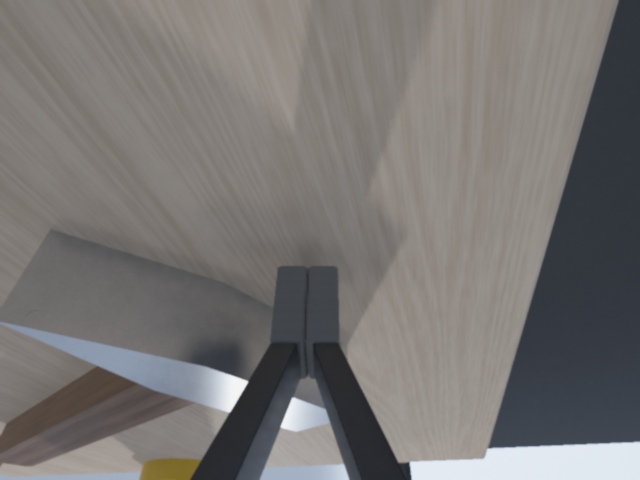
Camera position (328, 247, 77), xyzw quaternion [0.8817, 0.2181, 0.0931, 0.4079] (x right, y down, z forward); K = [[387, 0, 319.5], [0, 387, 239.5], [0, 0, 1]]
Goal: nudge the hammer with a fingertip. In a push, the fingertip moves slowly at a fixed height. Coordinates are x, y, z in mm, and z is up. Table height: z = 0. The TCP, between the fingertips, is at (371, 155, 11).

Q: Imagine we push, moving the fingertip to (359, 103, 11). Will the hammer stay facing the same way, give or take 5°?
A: Yes.
